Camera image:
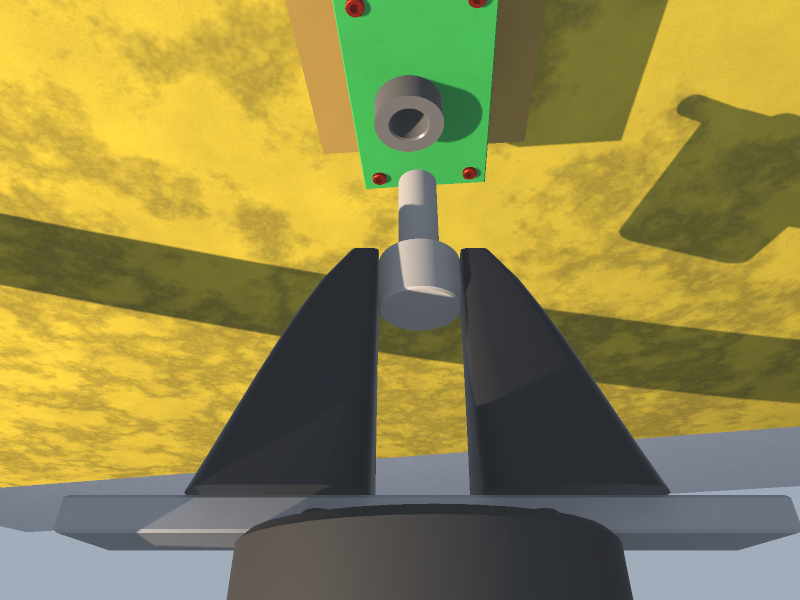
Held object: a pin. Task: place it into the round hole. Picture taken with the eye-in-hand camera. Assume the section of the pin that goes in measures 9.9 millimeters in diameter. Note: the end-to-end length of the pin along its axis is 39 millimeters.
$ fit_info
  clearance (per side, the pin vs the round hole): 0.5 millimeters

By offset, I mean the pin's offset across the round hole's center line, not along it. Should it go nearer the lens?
No
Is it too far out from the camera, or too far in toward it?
Too far in toward the camera, 1 mm.
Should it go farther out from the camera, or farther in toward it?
Farther out from the camera, 1 mm.
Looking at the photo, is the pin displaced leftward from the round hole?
No
